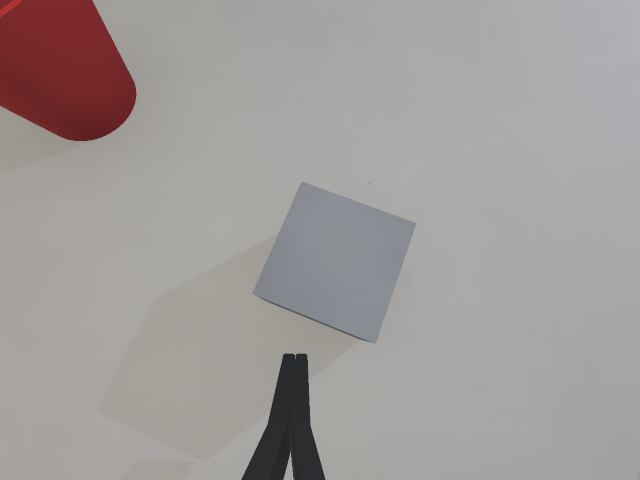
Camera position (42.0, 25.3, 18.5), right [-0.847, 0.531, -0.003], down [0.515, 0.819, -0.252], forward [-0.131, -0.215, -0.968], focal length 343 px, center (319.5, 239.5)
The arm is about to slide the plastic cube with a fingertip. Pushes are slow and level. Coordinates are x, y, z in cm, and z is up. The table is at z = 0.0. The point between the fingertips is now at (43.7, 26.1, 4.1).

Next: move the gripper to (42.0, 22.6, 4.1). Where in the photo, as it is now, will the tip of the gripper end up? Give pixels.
(287, 270)

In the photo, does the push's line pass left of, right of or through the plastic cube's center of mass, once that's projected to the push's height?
Left of it

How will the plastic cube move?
It slides, and turns clockwise by about 30° (seen from above).

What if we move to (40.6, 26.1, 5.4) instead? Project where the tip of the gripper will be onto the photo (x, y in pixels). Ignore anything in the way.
(365, 326)

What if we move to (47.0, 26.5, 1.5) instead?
(241, 411)

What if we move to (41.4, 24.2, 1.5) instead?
(318, 301)

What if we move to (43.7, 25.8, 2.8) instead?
(294, 359)
